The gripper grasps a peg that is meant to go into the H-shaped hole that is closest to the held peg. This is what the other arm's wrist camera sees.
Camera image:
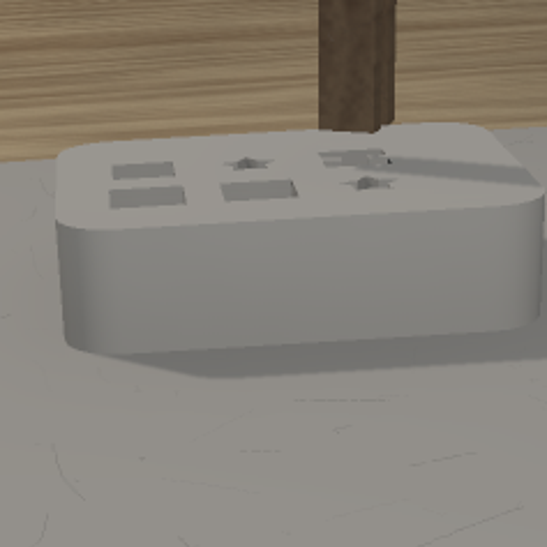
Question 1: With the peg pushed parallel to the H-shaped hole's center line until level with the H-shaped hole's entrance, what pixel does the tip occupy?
(356, 160)
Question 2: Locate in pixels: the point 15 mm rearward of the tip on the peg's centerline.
(357, 41)
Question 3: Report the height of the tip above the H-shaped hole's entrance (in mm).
6.4
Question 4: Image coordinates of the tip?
(356, 125)
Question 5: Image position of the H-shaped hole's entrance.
(354, 157)
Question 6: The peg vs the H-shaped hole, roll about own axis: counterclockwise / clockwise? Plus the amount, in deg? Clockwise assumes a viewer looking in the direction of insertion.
29 degrees clockwise
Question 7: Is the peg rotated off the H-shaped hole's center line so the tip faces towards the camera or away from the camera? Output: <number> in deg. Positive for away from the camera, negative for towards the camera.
-1
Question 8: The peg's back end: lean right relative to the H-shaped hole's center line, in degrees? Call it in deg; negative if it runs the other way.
+1
